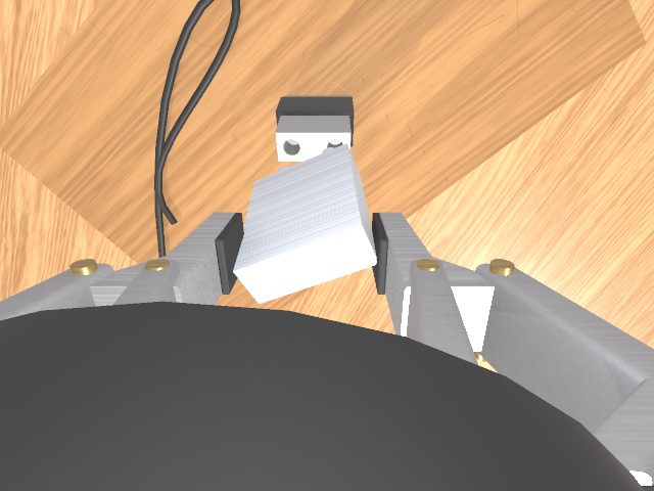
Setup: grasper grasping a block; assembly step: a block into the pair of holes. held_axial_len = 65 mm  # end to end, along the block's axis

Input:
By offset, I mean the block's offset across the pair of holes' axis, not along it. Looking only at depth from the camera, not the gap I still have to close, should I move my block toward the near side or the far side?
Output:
Toward the far side.
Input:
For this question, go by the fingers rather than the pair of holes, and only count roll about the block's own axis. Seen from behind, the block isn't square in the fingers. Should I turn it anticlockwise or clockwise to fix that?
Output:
clockwise
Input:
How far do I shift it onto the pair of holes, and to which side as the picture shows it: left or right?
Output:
1.5 mm to the right
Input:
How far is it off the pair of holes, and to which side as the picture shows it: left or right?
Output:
1.5 mm to the left
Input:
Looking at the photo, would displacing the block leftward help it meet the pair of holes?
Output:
No
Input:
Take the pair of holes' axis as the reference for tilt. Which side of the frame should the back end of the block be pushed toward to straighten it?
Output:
Left
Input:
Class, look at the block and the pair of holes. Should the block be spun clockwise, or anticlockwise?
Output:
clockwise
